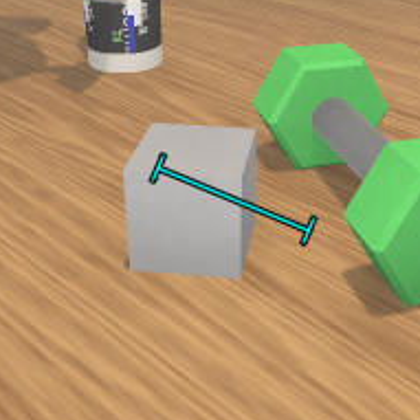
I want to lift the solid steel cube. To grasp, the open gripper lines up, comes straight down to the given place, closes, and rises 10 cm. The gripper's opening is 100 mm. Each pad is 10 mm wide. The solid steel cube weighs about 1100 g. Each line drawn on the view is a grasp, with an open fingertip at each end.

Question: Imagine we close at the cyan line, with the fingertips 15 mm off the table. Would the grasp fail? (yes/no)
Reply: yes
